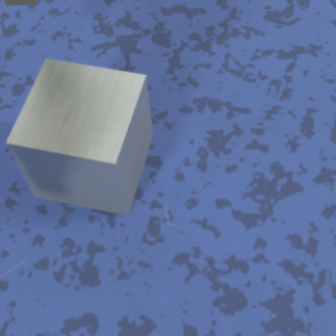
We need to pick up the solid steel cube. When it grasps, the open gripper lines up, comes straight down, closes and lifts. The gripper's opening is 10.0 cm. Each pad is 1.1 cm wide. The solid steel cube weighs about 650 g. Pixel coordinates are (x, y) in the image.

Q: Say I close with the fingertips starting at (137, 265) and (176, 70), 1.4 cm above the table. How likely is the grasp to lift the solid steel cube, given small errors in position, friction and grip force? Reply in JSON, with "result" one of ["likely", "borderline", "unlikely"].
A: {"result": "unlikely"}
